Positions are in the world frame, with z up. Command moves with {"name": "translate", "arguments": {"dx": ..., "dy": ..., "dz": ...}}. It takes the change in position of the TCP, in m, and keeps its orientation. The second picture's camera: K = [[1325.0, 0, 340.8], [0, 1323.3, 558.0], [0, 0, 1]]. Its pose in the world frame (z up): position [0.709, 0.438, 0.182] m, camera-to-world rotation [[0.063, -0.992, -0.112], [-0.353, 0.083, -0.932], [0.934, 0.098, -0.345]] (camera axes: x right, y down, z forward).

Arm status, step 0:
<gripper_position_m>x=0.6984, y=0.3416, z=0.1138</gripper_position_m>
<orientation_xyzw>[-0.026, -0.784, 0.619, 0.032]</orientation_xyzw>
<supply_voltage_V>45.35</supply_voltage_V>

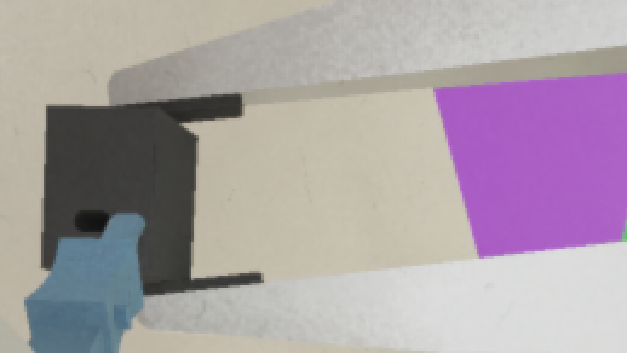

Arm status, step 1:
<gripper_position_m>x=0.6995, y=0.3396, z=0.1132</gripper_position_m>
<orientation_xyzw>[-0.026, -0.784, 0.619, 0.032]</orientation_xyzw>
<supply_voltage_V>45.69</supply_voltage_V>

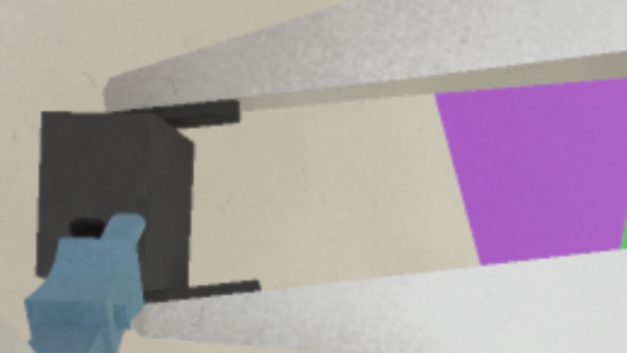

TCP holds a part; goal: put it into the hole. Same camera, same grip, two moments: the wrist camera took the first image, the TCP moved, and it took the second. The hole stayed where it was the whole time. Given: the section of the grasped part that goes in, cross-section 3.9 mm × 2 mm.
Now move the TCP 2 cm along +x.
{"name": "translate", "arguments": {"dx": 0.0200, "dy": 0.0000, "dz": 0.0000}}
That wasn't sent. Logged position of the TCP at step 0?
x=0.6984, y=0.3416, z=0.1138
